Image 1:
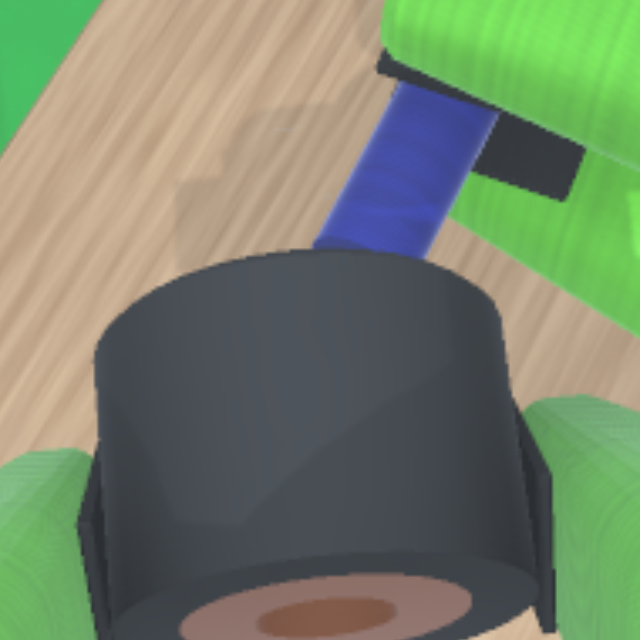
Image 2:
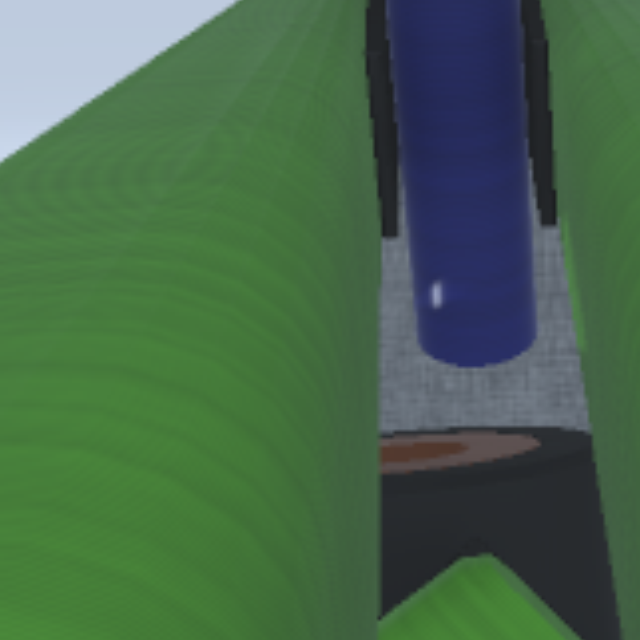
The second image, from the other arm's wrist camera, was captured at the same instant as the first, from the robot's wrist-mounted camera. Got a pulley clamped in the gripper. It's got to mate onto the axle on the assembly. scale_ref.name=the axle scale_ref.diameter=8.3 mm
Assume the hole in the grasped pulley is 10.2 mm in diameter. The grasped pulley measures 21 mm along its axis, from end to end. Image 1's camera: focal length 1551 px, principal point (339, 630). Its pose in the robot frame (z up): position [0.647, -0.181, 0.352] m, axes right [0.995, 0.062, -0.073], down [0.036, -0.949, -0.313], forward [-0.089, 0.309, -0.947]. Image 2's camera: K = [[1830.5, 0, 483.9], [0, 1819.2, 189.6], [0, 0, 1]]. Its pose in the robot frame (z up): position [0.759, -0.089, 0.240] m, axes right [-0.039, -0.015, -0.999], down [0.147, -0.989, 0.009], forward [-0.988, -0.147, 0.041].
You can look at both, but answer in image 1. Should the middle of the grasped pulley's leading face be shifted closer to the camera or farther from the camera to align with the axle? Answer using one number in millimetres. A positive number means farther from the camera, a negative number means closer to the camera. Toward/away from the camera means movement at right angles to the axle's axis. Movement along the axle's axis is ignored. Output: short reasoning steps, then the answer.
Image 1: leading end at (297, 343), axle at (359, 270)
Image 2: leading end at (400, 452), axle at (477, 331)
Let g be the gap along the axis, d the offset away from image 1's camera, and s the offset to the right in image 1
s ≈ -1.5 mm
In image 1 it looks 6.7 mm out along the axis: 0.91 g + 0.42 d = 6.7
In image 2 it looks -6.1 mm across the axis (right is positive): 0.97 d + 0.23 s = -6.1
Solving: g = 10.1 mm, d = -5.9 mm
Answer: 5.9

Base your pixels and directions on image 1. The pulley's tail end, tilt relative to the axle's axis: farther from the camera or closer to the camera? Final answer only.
closer

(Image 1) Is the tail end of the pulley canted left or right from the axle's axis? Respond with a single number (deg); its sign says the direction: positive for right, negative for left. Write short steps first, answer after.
Leading end at (297, 343)
20 mm back along its center line: (325, 606)
If it were straight, that would be at (172, 580)
The difference has a component of 146.7 px right
At about 14.31 px/mm, that's 146.7 / 14.31 = 10.3 mm
Its tail end leans asin(10.3 / 20) = 31° that way, so its leading end points left
Answer: 31
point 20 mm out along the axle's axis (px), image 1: (244, 487)
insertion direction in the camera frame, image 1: [0.43, -0.87, 0.22]
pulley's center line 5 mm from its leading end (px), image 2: (405, 522)
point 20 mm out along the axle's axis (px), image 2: (493, 550)
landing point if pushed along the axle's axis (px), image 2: (388, 337)
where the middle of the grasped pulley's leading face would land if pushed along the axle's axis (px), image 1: (358, 230)

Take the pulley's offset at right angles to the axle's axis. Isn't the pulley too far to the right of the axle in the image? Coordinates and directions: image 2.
No

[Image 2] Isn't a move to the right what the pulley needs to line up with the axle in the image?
Yes
